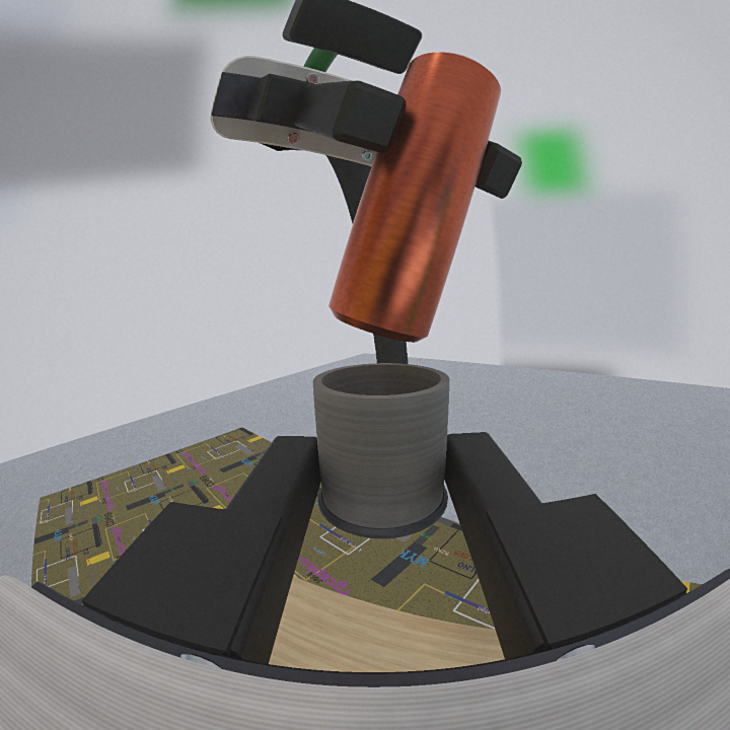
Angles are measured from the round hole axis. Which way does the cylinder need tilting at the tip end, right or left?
Right
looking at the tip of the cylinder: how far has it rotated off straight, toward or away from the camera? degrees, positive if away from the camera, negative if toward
+1.9°
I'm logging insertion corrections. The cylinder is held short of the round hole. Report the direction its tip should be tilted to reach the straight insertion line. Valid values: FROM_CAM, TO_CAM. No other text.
TO_CAM
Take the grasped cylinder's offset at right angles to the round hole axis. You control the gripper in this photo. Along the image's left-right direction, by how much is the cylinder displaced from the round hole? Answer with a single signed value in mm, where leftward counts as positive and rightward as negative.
+1.0 mm
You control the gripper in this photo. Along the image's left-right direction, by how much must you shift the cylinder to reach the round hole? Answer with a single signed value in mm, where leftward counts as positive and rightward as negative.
-1.0 mm
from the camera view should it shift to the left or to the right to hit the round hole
to the right
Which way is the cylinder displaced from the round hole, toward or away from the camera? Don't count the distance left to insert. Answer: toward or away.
toward
